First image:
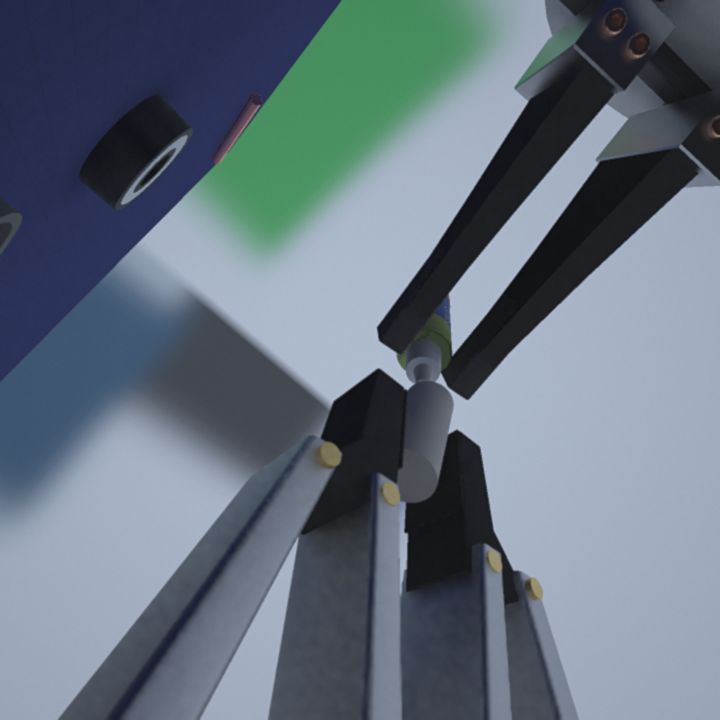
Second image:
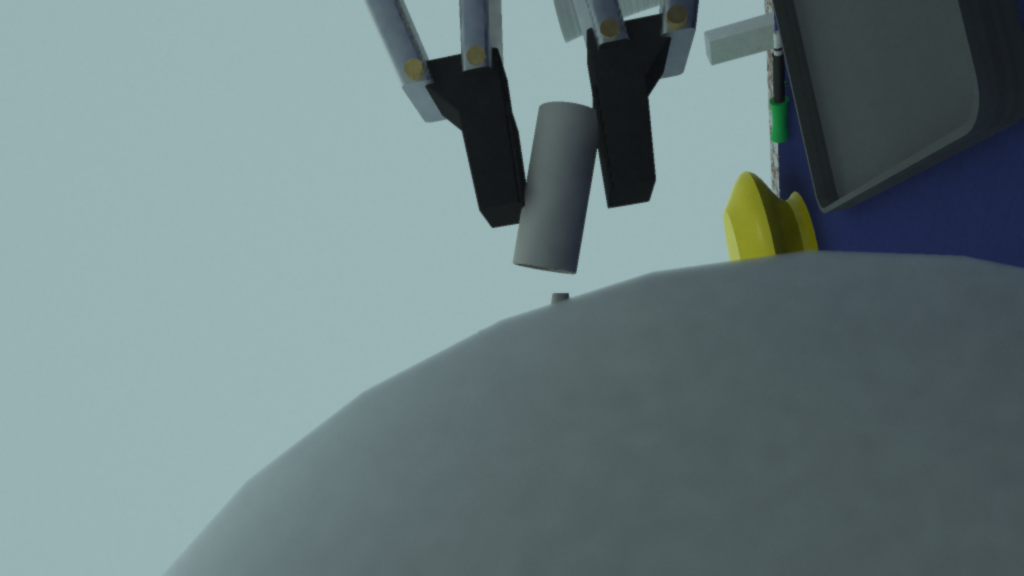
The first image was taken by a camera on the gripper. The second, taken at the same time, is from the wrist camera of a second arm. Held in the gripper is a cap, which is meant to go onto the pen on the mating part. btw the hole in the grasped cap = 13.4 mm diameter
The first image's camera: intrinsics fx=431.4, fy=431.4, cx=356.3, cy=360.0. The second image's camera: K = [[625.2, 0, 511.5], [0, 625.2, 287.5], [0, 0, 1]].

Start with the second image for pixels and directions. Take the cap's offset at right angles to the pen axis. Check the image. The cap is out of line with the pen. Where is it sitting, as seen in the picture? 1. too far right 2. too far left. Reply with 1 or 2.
2
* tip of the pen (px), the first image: (422, 384)
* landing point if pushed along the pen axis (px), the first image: (429, 392)
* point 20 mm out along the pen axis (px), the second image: (558, 208)
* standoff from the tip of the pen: 5.8 mm
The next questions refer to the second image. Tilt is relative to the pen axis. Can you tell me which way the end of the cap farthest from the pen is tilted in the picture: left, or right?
Right
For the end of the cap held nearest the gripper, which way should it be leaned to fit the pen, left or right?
left
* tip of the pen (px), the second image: (560, 293)
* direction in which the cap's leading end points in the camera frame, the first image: [0.30, -0.37, 0.88]
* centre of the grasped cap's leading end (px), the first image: (428, 402)
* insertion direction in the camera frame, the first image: [0.16, -0.50, 0.85]
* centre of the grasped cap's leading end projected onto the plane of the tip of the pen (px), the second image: (544, 293)
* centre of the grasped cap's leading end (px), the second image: (544, 268)
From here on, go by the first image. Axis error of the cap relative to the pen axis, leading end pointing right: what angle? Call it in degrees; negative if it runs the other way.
7.8
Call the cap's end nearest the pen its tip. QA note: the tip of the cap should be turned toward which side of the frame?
Left
